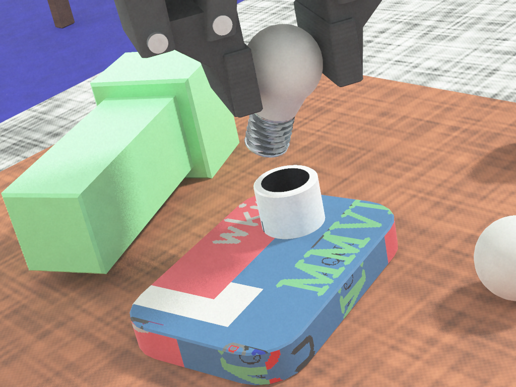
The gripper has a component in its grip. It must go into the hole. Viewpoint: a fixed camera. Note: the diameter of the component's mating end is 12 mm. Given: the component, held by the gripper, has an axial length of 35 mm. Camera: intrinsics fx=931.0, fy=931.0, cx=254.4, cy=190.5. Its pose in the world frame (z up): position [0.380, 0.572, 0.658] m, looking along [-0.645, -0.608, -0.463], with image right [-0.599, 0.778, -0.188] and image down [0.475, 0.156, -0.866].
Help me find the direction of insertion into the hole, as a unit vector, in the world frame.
[0.00, 0.00, -1.00]
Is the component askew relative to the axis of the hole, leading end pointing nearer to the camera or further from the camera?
Further
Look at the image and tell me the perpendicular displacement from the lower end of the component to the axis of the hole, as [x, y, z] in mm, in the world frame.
[1.0, 5.0, 0.0]
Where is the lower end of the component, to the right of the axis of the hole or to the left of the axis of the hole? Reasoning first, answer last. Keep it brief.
Leading end at (266, 144), hole at (285, 179)
Gap along the axis ≈ 9.2 mm
Pushed straight in, it lands at (272, 175)
Its miss has a component of 11.6 px to the left
Scale that way ≈ 3.76 px/mm
Offset = 11.6 / 3.76 = 3.1 mm
Final answer: Left
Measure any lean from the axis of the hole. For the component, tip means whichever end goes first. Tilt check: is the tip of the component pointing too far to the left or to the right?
left
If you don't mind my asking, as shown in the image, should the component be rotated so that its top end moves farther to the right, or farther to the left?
Its top end should move 19° farther to the left.
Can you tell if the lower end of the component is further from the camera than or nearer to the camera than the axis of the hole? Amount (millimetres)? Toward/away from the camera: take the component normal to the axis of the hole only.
Further, 4.1 mm
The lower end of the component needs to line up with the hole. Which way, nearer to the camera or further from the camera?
Nearer
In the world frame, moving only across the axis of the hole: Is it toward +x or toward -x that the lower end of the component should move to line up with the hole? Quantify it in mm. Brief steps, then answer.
Move to the right ≈ 3.1 mm, along [-0.66, 0.75, 0.00]
Move further from the camera ≈ -4.1 mm, along [-0.75, -0.66, 0.00]
x: 3.1 × -0.66 + -4.1 × -0.75 = 1.0 mm
Final answer: +x, 1.0 mm
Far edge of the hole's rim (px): (282, 169)
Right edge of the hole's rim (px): (309, 175)
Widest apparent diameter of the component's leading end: 44 px
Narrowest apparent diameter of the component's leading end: 25 px
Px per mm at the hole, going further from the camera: 1.7
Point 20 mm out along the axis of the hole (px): (271, 111)
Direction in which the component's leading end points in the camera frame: [-0.16, 0.77, 0.62]
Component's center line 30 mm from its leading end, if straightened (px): (244, 37)
